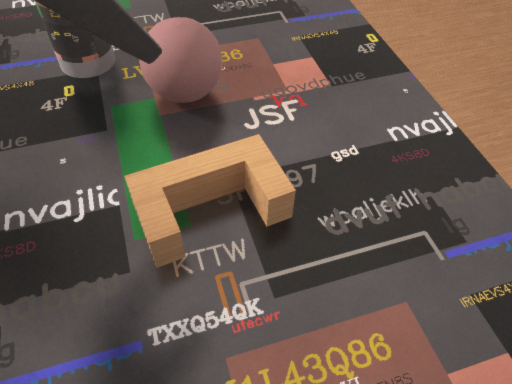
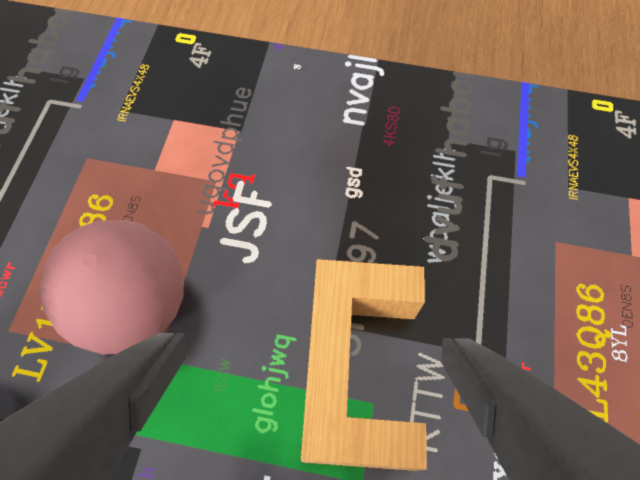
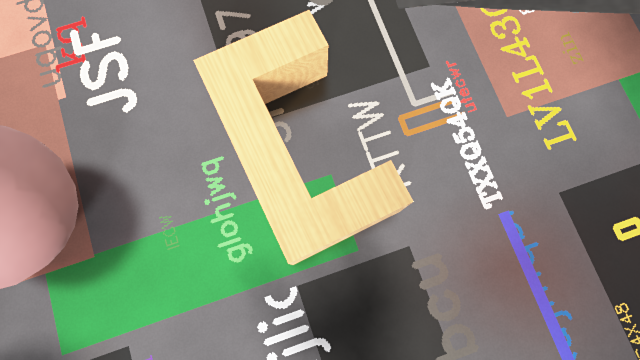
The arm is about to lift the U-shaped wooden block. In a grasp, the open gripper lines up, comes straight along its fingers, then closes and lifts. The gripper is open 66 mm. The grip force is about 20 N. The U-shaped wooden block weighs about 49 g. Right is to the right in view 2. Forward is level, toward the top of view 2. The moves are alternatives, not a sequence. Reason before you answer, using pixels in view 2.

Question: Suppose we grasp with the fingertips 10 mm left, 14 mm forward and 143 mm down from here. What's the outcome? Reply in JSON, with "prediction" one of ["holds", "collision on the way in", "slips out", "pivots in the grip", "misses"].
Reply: Open fingertips: (229, 384) and (357, 386)
Their height above the table: -10 mm
Way in: a finger hits the U-shaped wooden block at (367, 445).
Answer: {"prediction": "collision on the way in"}

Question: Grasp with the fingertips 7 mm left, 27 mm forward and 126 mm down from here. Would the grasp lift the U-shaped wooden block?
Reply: Open fingertips: (233, 352) and (366, 354)
Their height above the table: 6 mm
Way in: clear.
The fingers overlap it by 29 mm from their tips.
Width at the pads: 17 mm
Once gripped, the pads press on it head-on.
Weight: about 49 g
Center of mass: (352, 361)
The pads can hold that.
Answer: Yes.

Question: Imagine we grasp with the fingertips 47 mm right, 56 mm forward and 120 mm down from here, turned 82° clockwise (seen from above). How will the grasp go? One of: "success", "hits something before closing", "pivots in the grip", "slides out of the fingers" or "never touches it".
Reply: Open fingertips: (393, 235) and (418, 357)
Their height above the table: 12 mm
Way in: clear.
The fingers overlap it by 22 mm from their tips.
Width at the pads: 21 mm
Once gripped, the pads press on it head-on.
Weight: about 49 g
Center of mass: (352, 361)
The pads can hold that.
Answer: success

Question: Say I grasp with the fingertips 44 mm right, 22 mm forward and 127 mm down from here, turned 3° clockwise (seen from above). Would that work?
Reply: Open fingertips: (334, 359) and (467, 370)
Their height above the table: 5 mm
Way in: a finger hits the U-shaped wooden block at (332, 392).
Answer: No.

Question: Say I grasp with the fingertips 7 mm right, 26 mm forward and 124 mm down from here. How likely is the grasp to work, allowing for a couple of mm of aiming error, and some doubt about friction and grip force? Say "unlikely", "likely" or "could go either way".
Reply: Open fingertips: (260, 353) and (394, 355)
Their height above the table: 8 mm
Way in: clear.
The fingers overlap it by 26 mm from their tips.
Width at the pads: 19 mm
Once gripped, the pads press on it head-on.
Weight: about 49 g
Center of mass: (352, 361)
The pads can hold that.
Answer: likely

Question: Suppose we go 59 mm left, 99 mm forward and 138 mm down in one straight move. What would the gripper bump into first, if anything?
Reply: Path of the gripper's tip: (314, 347) to (210, 232)
Height above the table: 133 mm to -6 mm
After 102 mm, a finger hits the ball at (145, 269).
Answer: The ball
